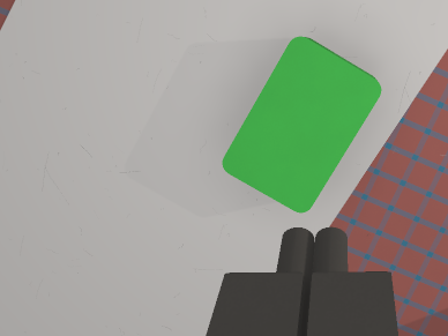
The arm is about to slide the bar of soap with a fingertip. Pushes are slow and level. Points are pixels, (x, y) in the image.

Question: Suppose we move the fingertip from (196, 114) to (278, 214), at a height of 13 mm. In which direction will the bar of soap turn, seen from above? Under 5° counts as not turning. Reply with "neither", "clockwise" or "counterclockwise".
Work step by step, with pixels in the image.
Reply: In the image, it goes mostly down.
The center of mass is at (303, 122).
The push's line passes left of the center of mass.
Pushing down, left of the center of mass, turns it counterclockwise.
Answer: counterclockwise
